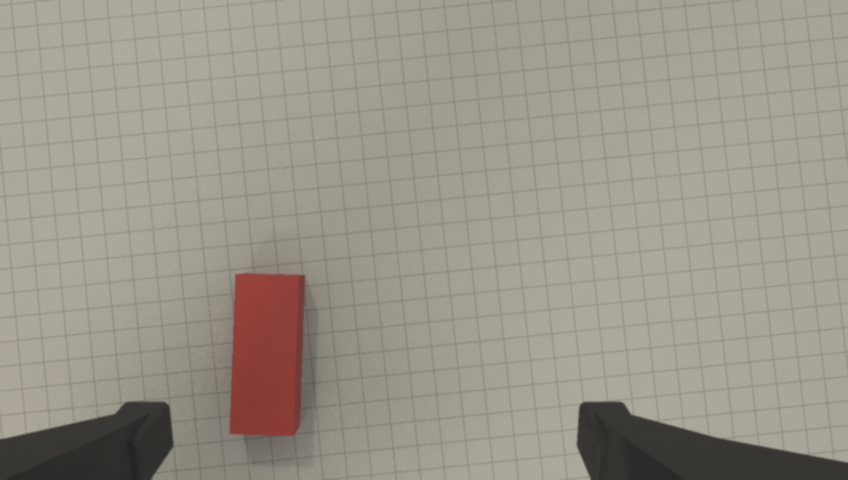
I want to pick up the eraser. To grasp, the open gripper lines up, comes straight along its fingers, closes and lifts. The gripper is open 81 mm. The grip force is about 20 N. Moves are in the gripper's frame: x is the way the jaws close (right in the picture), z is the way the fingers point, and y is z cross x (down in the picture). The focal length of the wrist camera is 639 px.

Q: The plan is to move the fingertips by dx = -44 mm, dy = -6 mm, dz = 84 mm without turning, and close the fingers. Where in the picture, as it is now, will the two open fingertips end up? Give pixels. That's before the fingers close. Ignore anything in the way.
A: (135, 275) and (384, 274)

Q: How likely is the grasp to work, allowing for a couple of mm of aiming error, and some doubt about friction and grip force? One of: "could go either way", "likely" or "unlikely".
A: unlikely

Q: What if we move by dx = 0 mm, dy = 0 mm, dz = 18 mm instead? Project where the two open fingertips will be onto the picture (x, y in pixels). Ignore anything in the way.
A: (203, 383) and (558, 383)

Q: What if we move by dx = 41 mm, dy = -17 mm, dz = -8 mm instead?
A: (374, 362) and (822, 362)

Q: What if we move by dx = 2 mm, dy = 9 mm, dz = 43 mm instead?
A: (243, 370) and (544, 370)
